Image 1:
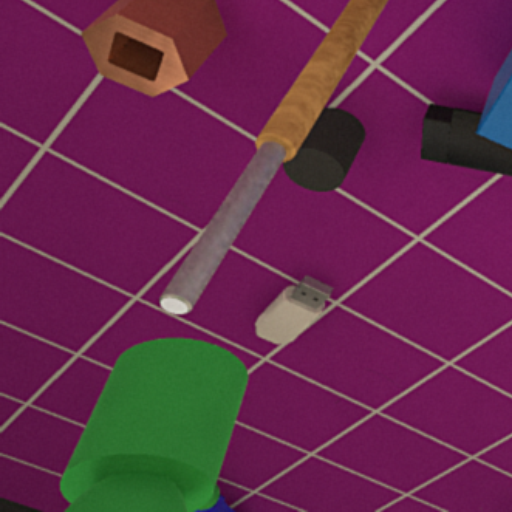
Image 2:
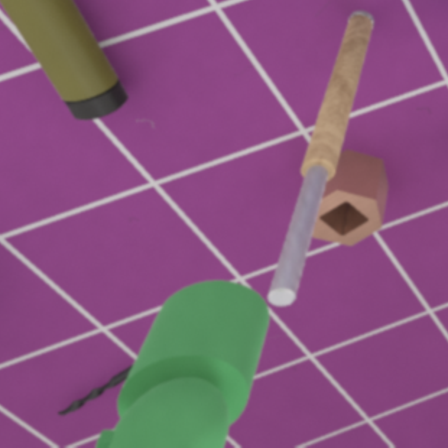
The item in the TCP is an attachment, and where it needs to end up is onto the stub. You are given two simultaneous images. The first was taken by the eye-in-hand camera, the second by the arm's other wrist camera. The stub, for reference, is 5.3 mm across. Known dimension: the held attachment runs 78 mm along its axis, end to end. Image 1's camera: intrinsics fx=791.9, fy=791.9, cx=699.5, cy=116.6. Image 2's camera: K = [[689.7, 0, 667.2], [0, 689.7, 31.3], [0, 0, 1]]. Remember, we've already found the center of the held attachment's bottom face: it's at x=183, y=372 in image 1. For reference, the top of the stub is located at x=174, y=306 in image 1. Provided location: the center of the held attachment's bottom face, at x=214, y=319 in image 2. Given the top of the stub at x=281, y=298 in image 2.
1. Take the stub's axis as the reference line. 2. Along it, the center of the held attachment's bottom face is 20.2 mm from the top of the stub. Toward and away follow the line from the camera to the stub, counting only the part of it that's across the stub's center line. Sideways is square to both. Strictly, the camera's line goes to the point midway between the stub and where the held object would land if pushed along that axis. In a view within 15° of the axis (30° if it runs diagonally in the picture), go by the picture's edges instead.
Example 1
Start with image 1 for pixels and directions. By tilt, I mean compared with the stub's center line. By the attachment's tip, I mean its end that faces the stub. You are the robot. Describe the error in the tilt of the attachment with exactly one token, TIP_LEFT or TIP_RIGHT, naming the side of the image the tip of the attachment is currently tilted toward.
TIP_LEFT

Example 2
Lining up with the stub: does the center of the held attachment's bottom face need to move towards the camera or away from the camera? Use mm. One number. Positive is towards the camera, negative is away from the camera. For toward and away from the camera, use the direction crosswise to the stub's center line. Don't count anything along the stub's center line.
-18

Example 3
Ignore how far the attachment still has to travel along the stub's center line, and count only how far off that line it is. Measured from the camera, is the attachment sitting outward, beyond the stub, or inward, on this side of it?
Inward

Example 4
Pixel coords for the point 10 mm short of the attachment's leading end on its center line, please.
x=159, y=436

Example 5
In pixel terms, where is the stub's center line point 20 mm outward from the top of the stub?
x=107, y=411

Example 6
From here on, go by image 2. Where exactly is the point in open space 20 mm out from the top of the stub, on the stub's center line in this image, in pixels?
x=256, y=383

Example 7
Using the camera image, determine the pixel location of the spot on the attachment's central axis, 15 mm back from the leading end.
x=189, y=387

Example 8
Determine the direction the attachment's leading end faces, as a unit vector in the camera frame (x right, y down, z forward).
[-0.32, -0.34, 0.89]

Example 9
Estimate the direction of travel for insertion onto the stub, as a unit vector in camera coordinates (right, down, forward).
[-0.24, -0.48, 0.85]

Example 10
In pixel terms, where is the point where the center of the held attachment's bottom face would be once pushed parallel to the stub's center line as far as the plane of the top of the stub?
x=246, y=236

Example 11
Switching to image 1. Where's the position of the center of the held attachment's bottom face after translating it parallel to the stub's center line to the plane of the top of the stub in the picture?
x=245, y=266

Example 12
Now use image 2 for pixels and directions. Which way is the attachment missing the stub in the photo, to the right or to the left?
It's missing it to the left.

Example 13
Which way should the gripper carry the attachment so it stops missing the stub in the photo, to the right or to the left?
It should carry it to the right.
